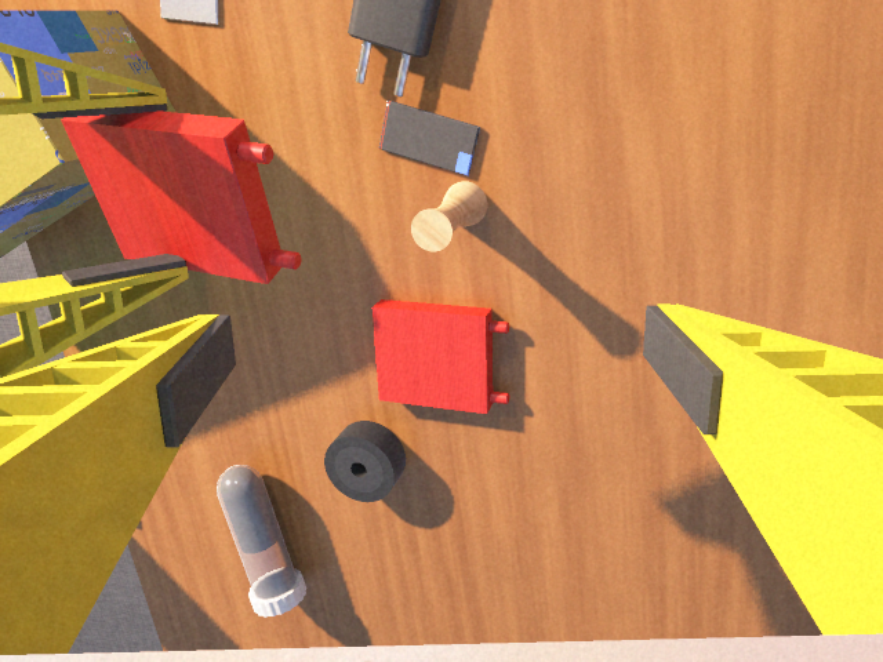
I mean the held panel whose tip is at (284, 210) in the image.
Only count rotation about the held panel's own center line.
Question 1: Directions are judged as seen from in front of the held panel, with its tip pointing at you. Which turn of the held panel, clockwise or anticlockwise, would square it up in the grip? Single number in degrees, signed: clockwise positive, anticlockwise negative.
20

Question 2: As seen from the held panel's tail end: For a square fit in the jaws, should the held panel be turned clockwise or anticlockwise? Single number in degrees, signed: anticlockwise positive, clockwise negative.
20

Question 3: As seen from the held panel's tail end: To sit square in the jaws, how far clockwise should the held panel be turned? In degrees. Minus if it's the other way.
-20
